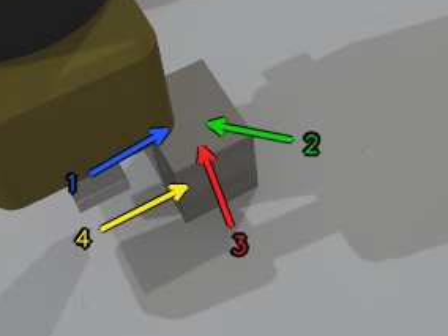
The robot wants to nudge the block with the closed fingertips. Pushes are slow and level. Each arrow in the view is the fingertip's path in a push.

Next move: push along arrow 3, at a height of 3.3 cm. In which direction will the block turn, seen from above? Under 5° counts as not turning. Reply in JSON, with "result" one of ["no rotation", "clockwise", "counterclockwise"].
{"result": "no rotation"}
